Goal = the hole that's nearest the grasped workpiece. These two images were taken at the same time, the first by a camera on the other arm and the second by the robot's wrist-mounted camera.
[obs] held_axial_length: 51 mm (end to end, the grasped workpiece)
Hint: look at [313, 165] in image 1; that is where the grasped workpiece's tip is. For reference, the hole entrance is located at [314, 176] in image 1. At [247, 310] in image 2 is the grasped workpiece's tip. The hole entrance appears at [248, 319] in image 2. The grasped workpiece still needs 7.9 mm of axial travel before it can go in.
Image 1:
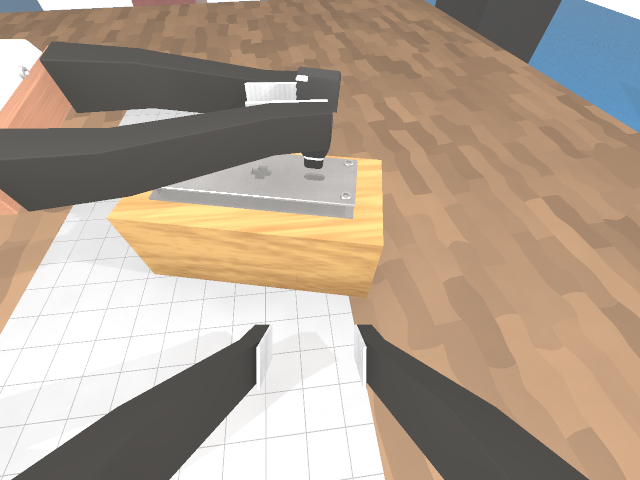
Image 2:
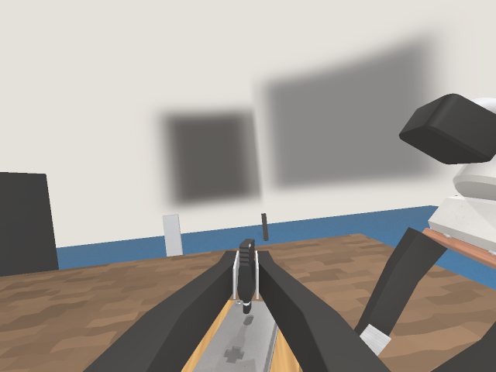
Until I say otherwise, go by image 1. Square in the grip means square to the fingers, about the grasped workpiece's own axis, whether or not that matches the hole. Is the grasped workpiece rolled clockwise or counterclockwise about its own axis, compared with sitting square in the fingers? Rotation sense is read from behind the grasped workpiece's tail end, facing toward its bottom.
Clockwise

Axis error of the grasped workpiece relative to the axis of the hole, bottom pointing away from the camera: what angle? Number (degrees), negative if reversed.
5

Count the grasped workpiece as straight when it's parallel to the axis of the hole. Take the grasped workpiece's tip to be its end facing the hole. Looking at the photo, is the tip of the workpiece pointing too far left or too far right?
It's pointing too far left.

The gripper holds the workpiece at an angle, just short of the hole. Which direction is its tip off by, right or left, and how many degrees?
Left, 3 degrees
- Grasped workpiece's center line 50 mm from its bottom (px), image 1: [318, 76]
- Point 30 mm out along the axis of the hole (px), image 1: [314, 130]
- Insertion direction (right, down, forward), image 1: [-0.01, 0.61, 0.79]
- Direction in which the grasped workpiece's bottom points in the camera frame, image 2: [0.00, 1.00, 0.00]
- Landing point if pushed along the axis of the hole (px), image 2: [248, 320]
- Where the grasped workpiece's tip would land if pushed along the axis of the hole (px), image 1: [313, 176]

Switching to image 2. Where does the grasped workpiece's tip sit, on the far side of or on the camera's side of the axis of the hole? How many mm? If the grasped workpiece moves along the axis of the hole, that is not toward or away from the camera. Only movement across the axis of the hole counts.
Camera's side, 0.7 mm

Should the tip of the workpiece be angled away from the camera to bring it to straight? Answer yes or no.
yes

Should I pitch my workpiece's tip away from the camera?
Yes.
